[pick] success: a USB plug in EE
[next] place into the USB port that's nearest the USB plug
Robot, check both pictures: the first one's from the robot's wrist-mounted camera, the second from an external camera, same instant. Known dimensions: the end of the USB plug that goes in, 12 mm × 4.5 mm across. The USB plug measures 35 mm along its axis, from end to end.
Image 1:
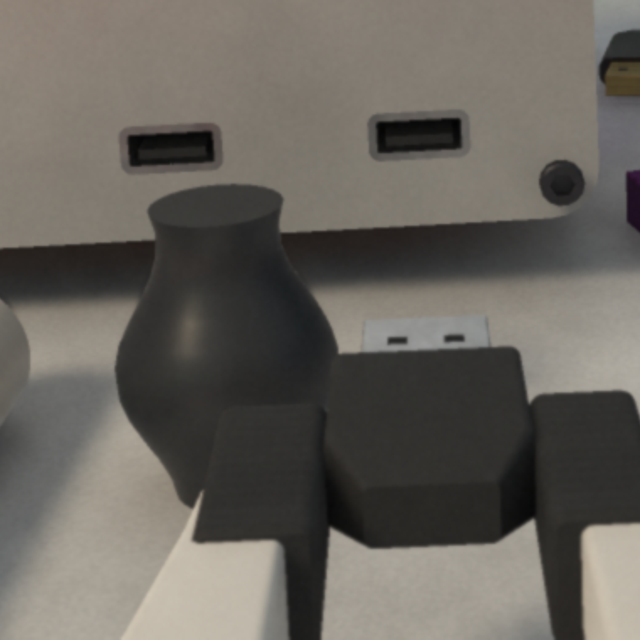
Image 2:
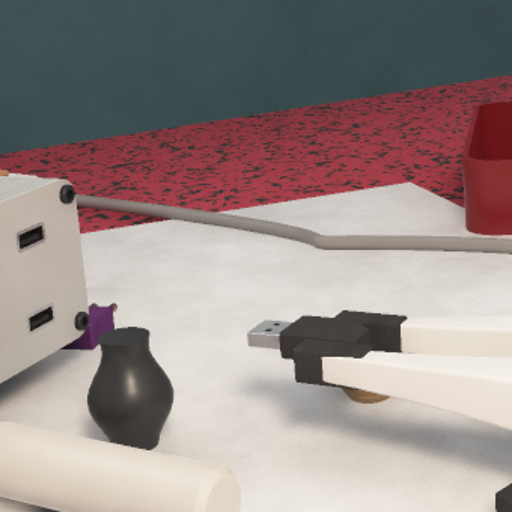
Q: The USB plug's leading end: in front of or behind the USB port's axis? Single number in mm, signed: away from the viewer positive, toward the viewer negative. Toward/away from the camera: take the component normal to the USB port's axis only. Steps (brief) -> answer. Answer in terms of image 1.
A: Image 1: tip at (425, 338), USB port at (419, 135)
Image 2: tip at (256, 332), USB port at (41, 318)
Let g be the gap along the axis, d the offset away from image 1's camera, and s the offset to the right in image 1
s ≈ -0.1 mm
In image 1 it looks 19.6 mm out along the axis: 0.27 g + 0.96 d = 19.6
In image 2 it looks 63.9 mm out along the axis: 0.79 g + 0.23 d + 0.56 s = 63.9
Solving: g = 81.7 mm, d = -2.6 mm
Answer: -2.6
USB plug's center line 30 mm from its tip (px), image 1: (430, 484)
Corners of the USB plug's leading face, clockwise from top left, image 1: (362, 319), (487, 314), (488, 358), (364, 363)
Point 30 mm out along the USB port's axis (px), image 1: (421, 200)
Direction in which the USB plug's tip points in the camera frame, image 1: [-0.03, -0.18, 0.98]
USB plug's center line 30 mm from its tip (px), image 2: (347, 341)
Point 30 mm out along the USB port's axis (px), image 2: (116, 326)
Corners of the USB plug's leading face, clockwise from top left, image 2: (246, 332), (265, 319), (266, 333), (247, 346)
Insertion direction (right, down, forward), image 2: [-0.89, -0.03, 0.45]
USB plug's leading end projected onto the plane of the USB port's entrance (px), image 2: (39, 310)
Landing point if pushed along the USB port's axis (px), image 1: (417, 115)
